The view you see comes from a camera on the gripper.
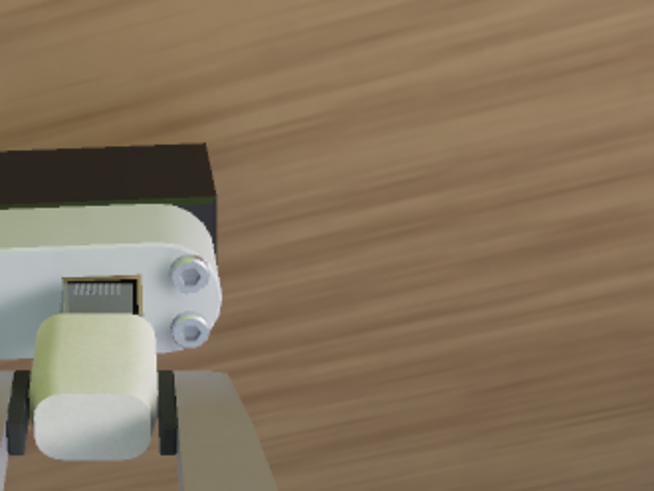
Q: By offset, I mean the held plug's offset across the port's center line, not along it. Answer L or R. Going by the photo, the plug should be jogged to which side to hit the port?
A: R

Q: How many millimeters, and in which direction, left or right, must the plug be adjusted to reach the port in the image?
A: 0.9 mm, right

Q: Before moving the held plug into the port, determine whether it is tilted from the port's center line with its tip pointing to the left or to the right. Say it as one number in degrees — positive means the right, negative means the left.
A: 0

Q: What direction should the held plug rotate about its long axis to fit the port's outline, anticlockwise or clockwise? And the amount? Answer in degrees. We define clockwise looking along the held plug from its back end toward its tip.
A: anticlockwise, 2 degrees

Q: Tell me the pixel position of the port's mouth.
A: (103, 297)

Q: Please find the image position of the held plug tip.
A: (97, 300)

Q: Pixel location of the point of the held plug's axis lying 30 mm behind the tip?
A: (93, 401)

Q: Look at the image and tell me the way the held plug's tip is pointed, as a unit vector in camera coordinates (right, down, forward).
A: [0.00, -0.50, 0.87]

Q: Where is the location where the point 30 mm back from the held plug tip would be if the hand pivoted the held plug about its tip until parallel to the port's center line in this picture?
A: (93, 401)

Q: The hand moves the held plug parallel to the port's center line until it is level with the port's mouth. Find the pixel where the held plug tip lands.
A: (97, 296)
